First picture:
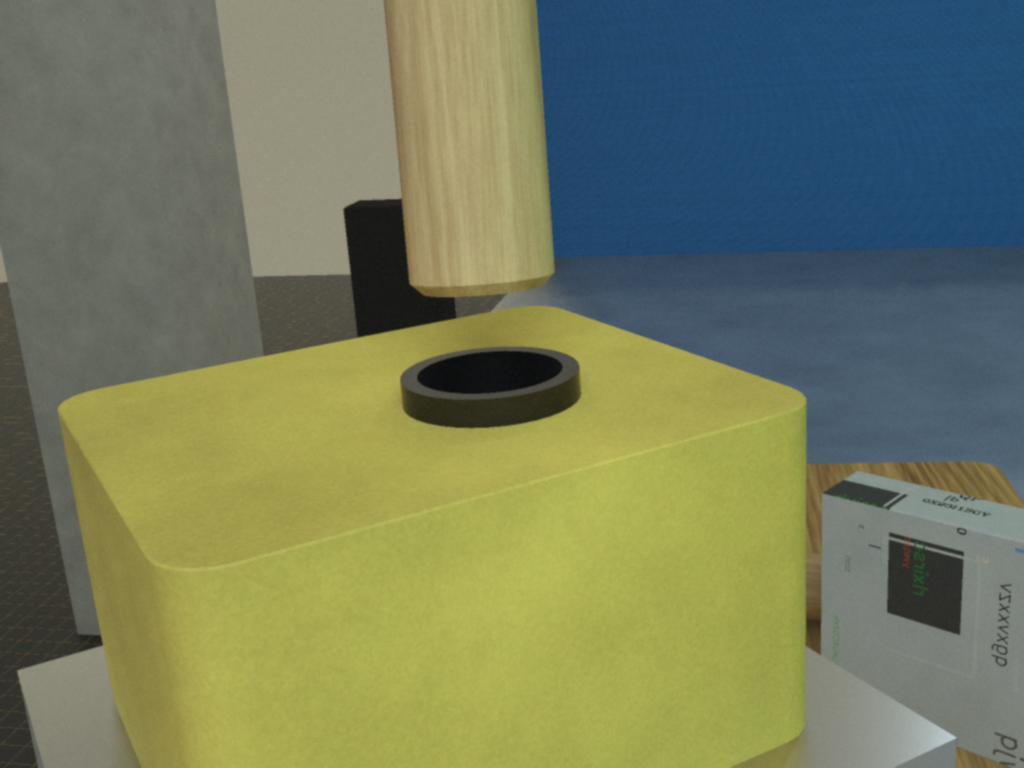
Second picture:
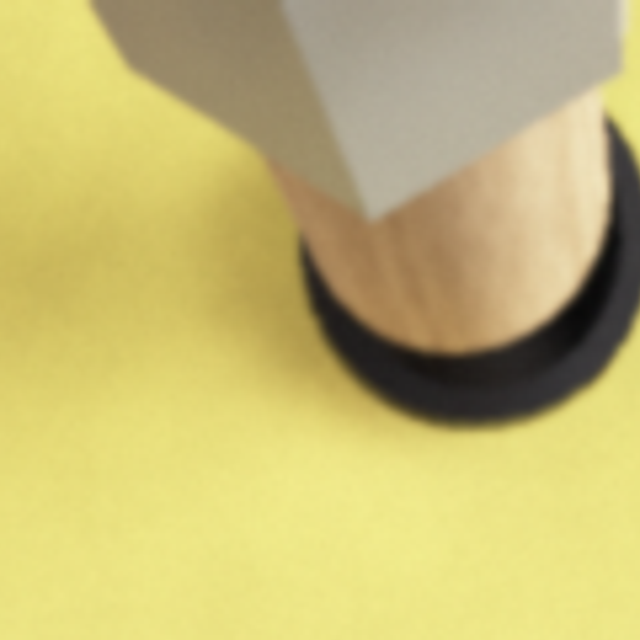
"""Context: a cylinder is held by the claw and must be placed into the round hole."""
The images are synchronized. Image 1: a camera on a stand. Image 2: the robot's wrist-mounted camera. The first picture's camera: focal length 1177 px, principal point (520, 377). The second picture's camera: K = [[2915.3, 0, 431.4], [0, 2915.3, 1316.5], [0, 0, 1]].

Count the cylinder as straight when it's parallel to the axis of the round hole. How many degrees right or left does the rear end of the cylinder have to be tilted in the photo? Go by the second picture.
6.4° right.
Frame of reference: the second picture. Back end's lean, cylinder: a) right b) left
b
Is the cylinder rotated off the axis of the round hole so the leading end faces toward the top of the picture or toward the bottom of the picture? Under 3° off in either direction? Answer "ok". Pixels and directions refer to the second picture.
ok
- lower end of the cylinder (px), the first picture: (483, 288)
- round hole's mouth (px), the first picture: (489, 371)
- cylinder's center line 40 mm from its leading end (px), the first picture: (463, 48)
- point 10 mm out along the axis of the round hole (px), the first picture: (485, 315)
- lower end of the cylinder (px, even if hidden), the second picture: (456, 199)
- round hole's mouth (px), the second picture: (477, 238)
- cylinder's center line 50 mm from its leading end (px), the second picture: (404, 13)
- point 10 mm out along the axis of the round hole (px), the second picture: (483, 210)
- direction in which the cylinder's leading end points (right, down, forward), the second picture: [0.08, -0.14, 0.99]
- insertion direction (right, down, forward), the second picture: [-0.04, -0.13, 0.99]
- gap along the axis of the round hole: 14 mm
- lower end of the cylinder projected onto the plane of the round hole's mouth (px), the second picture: (449, 239)
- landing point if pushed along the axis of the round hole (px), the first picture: (489, 367)
